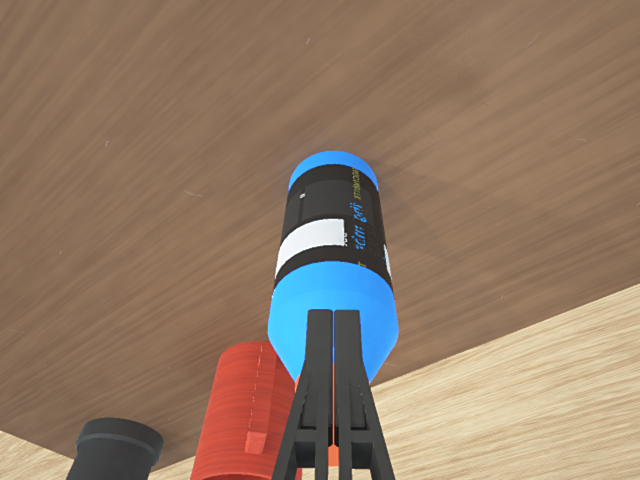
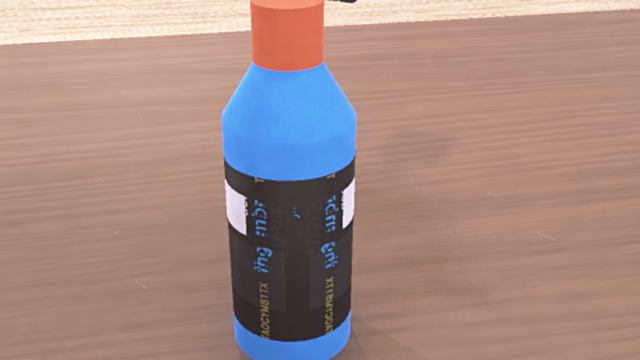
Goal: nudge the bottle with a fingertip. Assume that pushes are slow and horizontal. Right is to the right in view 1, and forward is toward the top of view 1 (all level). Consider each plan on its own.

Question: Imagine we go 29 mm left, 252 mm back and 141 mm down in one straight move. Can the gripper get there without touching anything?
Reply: No.

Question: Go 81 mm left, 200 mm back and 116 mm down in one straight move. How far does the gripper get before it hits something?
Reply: About 39 mm
